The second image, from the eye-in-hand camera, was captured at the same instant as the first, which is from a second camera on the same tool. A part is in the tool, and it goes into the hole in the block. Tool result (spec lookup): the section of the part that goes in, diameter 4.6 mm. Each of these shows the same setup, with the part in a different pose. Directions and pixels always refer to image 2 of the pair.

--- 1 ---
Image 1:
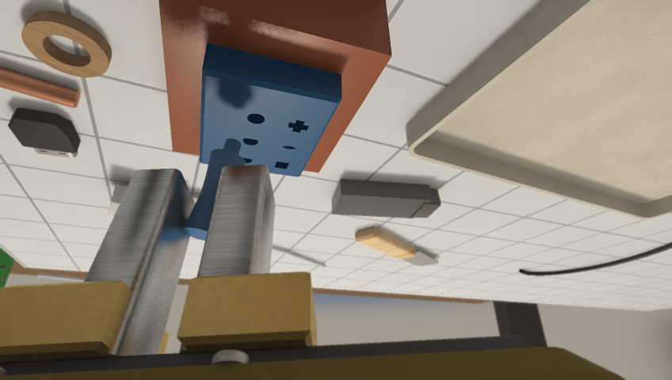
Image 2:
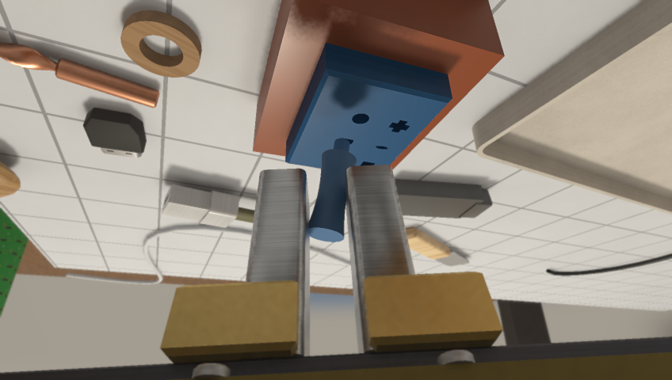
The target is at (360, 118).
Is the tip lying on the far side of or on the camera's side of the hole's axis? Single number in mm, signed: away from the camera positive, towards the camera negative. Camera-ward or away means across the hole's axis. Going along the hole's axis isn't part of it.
-0.7
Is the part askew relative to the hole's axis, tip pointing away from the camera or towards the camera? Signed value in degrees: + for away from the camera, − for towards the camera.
+1
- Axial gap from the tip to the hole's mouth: 8.6 mm

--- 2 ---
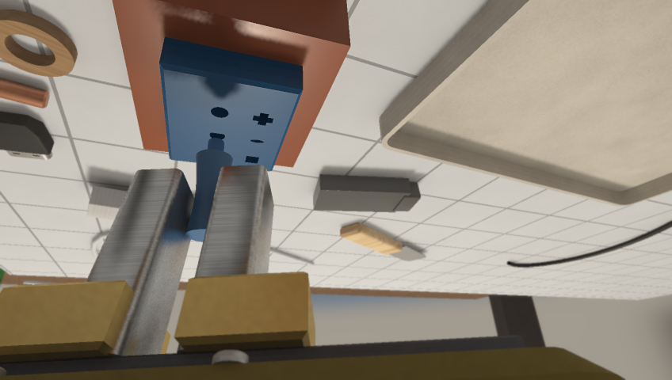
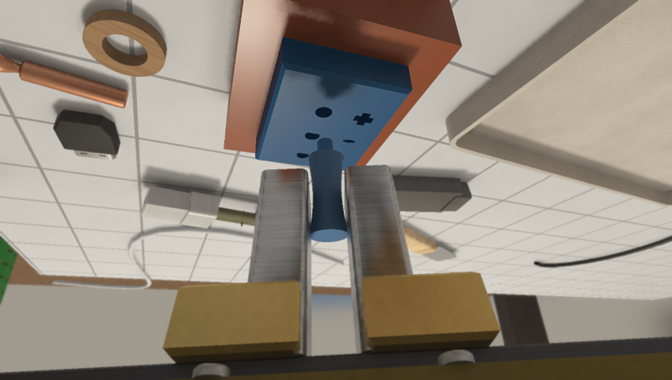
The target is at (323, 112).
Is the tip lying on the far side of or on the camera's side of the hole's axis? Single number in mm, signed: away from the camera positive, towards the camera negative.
0.0
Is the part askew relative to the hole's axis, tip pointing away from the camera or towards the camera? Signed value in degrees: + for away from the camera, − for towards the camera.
0
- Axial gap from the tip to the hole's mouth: 10.7 mm

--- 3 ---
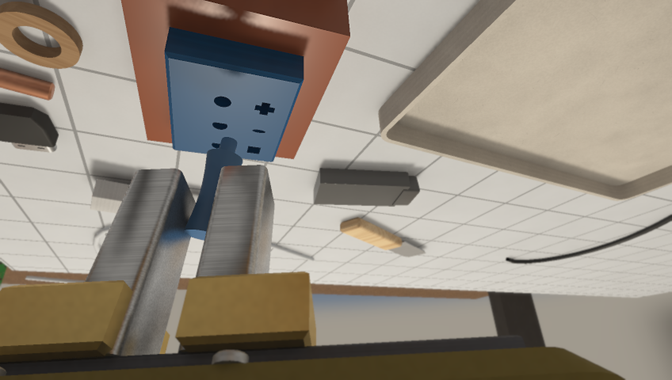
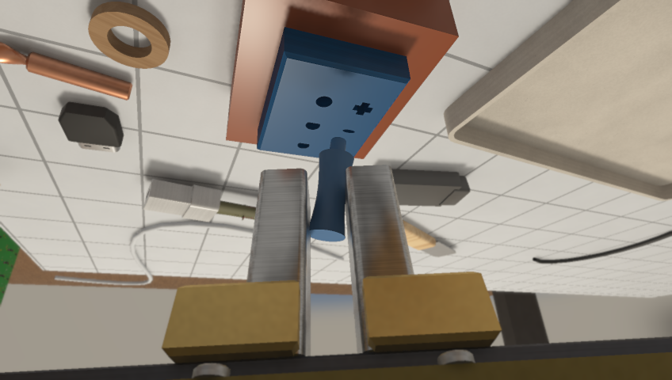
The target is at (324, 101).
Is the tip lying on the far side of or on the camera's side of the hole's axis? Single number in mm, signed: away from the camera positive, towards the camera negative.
-1.3
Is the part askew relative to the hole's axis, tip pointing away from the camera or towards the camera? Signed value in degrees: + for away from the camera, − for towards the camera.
-2
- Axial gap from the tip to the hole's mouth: 15.6 mm

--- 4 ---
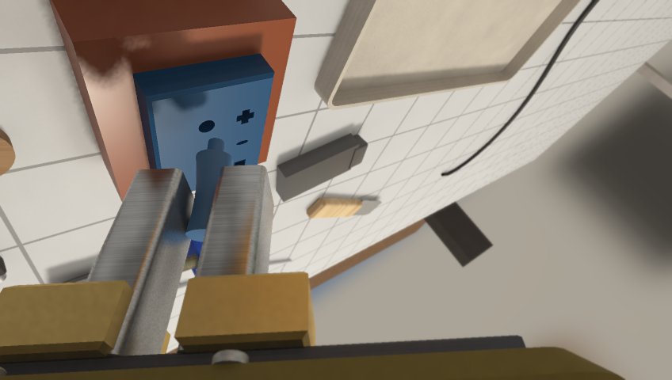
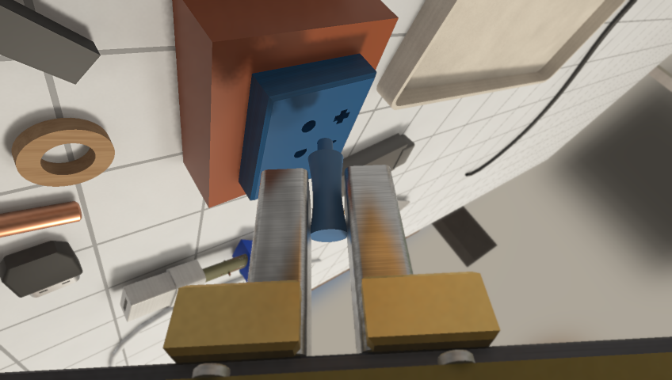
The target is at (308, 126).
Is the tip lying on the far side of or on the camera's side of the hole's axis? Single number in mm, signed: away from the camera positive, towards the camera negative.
-3.7
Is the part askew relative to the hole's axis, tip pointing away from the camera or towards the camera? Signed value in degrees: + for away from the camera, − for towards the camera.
+11
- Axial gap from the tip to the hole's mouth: 9.6 mm

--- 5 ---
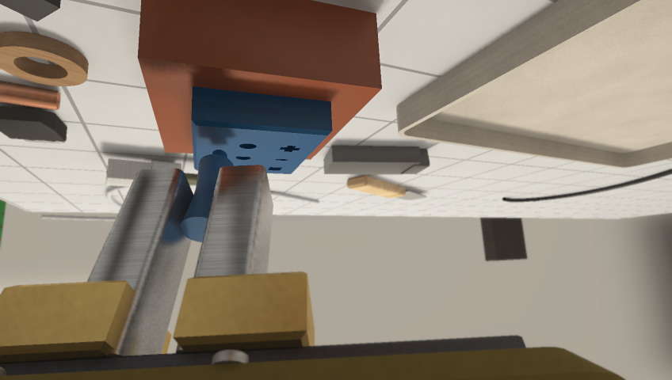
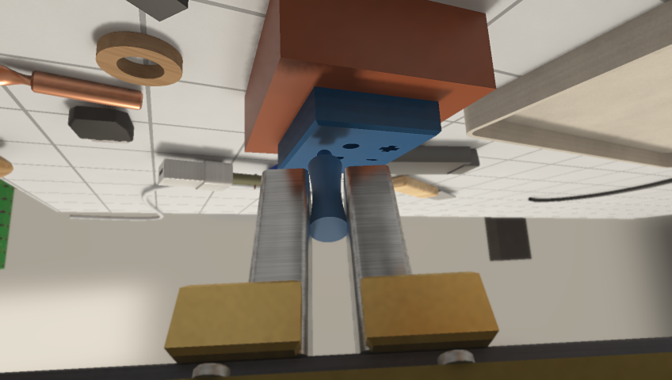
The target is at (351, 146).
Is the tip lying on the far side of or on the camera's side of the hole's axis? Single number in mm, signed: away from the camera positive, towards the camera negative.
-1.3
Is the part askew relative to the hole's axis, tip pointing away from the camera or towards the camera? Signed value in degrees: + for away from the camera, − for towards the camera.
+33
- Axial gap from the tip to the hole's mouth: 2.8 mm
